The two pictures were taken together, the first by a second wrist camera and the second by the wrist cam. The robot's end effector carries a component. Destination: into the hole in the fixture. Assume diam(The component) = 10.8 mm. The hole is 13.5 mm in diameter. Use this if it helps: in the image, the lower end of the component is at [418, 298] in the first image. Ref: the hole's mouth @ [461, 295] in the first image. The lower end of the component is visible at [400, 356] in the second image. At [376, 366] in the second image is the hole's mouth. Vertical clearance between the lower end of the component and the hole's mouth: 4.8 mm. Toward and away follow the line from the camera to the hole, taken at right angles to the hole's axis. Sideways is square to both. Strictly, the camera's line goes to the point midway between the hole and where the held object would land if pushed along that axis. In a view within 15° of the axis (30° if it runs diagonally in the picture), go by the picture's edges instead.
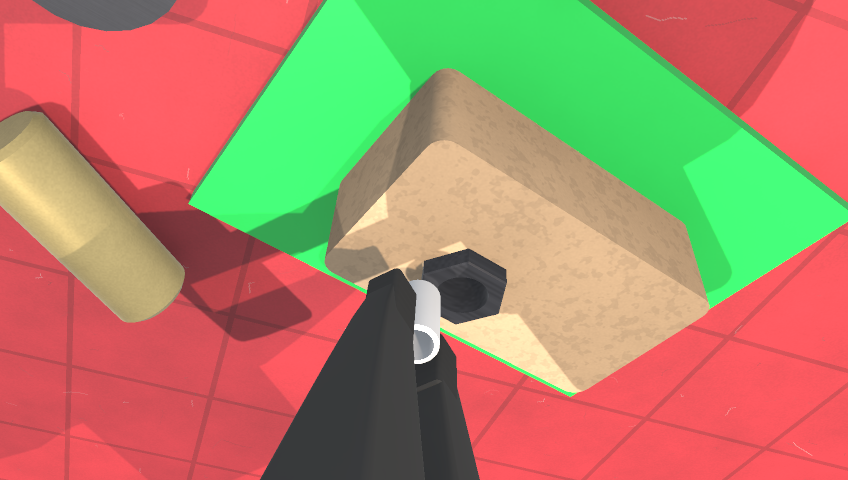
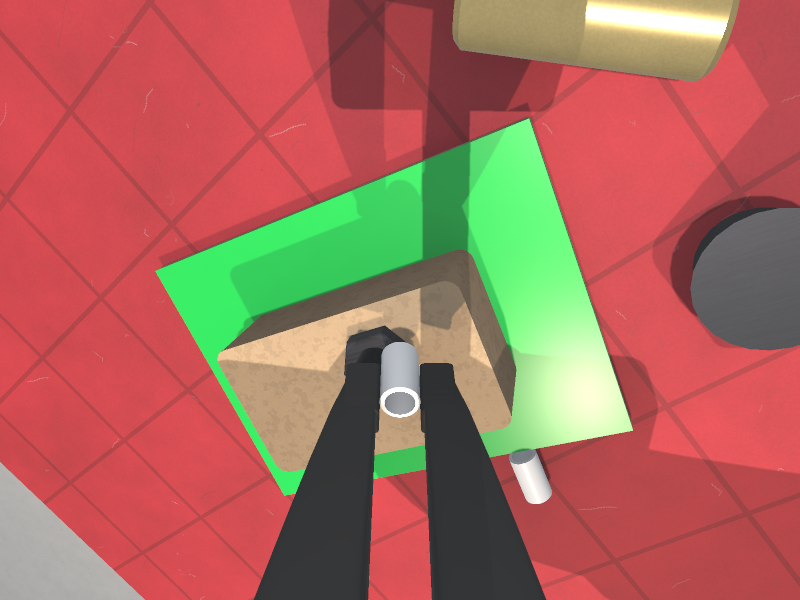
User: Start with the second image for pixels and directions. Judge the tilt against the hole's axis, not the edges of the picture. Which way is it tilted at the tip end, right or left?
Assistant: left
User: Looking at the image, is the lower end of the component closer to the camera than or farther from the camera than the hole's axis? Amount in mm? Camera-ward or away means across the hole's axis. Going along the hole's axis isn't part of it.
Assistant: Closer, 10.3 mm
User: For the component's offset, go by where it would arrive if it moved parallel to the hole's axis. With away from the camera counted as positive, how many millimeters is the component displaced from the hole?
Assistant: -10.3 mm
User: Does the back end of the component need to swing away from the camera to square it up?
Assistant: No
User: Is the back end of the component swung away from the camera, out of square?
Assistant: Yes
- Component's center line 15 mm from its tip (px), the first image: [416, 333]
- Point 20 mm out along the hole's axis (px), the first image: [460, 358]
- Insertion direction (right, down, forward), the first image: [0.05, -0.69, 0.72]
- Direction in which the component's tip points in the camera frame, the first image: [0.03, -0.46, 0.89]
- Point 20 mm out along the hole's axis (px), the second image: [357, 402]
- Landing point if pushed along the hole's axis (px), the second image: [403, 348]
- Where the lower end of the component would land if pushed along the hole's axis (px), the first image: [419, 284]
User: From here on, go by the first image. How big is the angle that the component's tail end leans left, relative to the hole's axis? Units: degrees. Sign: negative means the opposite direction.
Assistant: -1
